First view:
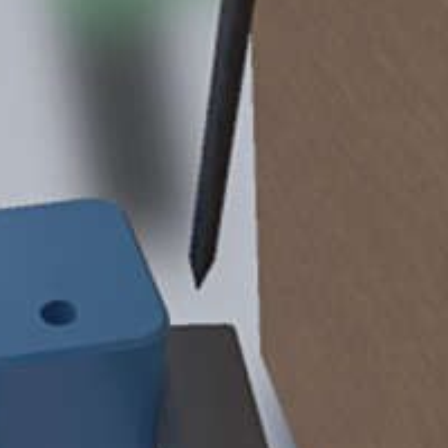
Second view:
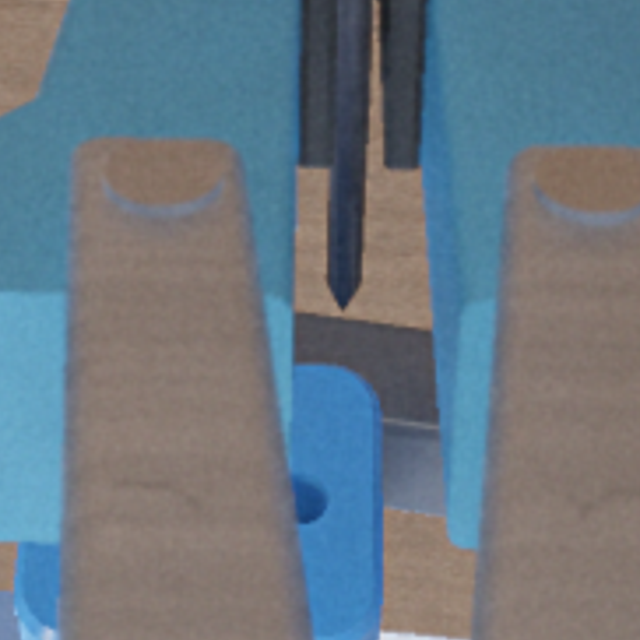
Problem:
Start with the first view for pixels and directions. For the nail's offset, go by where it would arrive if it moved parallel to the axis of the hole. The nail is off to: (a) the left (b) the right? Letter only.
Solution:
b
